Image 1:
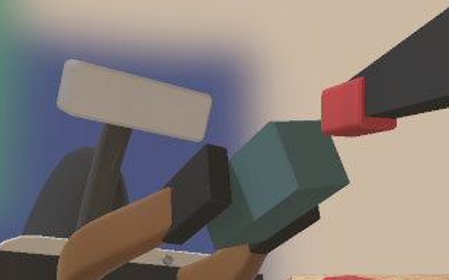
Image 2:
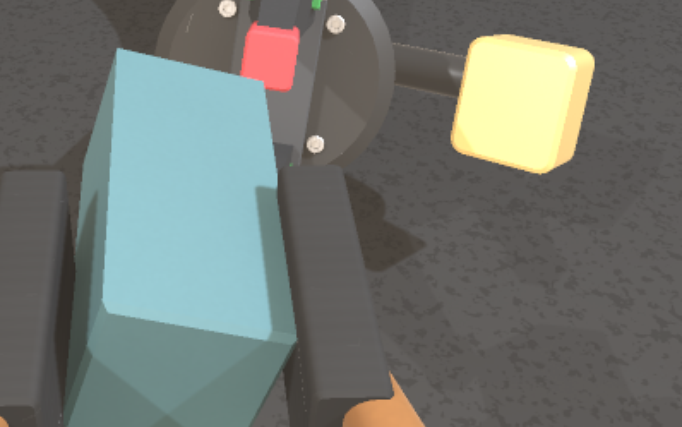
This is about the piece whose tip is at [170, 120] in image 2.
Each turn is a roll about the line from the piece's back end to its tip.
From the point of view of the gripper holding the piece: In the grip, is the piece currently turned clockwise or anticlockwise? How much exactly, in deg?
Clockwise, 16 degrees
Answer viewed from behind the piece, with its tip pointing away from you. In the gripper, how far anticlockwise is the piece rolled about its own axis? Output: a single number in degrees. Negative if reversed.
-16
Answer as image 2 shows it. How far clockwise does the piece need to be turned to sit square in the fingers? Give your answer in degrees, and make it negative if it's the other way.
-16
